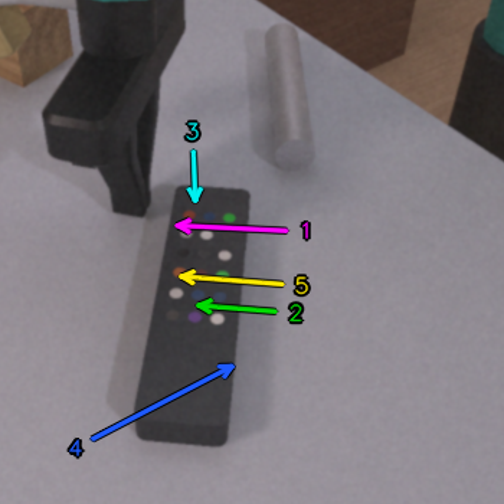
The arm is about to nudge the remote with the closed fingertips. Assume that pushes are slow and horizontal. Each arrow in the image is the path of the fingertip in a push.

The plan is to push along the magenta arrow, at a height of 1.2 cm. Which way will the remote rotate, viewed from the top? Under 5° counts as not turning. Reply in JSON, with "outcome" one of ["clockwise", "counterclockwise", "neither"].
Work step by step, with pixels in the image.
The push goes from (286, 230) to (177, 225).
In the image, it goes mostly left.
The center of mass is at (198, 301).
The push's line passes above the center of mass.
Pushing left, above the center of mass, turns it counterclockwise.
Answer: {"outcome": "counterclockwise"}
